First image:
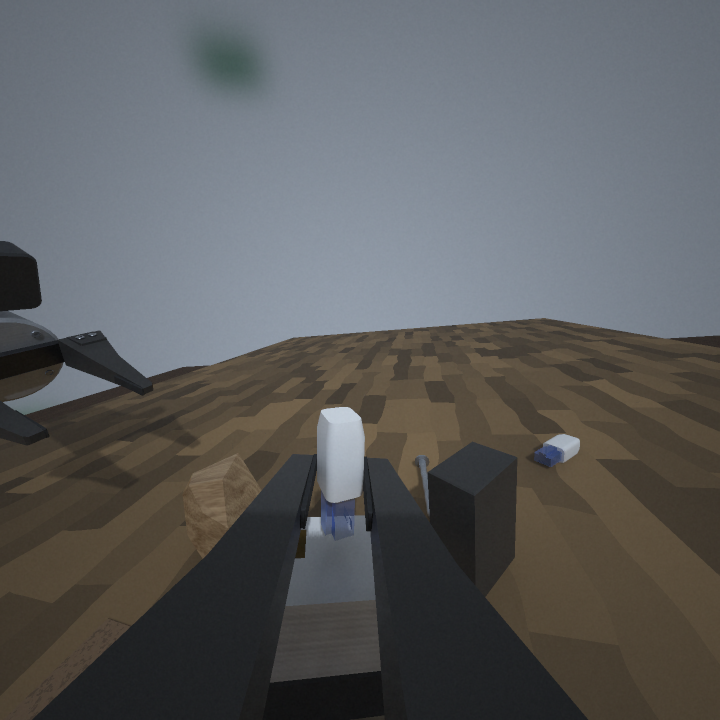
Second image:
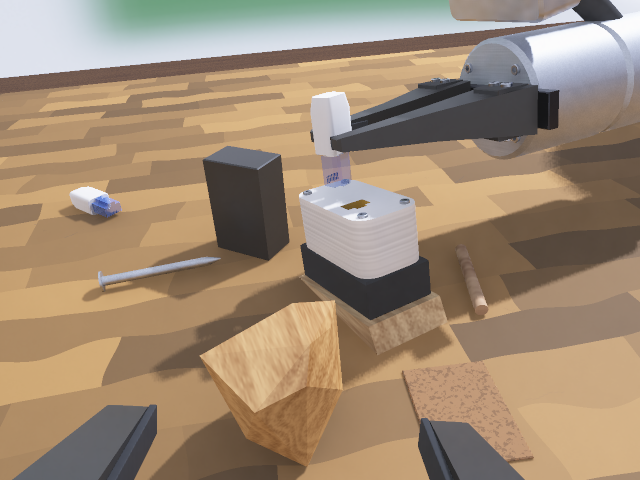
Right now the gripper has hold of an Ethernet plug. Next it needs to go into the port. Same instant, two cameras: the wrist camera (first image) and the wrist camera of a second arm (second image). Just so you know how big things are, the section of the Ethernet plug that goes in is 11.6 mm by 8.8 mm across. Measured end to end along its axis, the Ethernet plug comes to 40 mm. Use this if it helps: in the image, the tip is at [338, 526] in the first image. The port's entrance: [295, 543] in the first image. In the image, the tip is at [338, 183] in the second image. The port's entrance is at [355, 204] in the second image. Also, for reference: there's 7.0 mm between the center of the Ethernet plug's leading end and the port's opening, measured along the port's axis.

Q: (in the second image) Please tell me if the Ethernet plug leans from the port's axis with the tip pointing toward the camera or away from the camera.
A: Away
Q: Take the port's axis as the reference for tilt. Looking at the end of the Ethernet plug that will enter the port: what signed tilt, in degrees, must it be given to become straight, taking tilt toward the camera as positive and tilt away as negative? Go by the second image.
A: 2°
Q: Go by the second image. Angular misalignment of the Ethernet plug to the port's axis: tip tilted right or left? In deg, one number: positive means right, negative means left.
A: -1
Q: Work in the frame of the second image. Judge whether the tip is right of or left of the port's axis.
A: Left
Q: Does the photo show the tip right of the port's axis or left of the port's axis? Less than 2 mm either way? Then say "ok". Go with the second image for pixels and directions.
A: Left
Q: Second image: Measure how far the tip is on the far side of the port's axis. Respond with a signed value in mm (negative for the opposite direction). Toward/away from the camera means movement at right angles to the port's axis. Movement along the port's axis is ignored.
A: +12.9
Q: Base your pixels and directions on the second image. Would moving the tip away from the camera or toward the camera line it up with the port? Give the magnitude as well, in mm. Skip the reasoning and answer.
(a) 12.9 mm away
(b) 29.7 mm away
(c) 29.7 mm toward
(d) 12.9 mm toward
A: d
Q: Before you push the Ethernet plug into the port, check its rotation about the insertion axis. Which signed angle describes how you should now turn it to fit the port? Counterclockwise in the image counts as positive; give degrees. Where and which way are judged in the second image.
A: -16°
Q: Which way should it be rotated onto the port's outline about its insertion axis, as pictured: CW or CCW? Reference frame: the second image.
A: CW
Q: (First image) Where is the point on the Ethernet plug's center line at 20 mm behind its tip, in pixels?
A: [339, 473]
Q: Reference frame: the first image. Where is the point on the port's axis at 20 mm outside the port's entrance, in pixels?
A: [296, 491]
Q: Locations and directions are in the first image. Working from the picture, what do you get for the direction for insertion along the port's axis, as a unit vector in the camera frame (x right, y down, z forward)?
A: [-0.07, 0.98, 0.20]
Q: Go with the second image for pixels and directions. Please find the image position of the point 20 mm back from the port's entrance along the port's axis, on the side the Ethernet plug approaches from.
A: [349, 160]
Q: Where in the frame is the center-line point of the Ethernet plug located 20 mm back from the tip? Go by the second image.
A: [333, 140]
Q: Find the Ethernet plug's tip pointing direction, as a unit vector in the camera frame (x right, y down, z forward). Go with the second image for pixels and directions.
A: [0.12, 0.90, 0.41]
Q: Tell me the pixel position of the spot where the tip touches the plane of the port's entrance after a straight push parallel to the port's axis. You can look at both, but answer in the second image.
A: [340, 197]
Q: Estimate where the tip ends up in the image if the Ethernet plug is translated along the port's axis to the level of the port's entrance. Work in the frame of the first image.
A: [337, 543]
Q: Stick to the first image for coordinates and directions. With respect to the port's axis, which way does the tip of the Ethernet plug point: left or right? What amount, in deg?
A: Right, 2°
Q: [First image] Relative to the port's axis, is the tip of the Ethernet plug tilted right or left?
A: Right
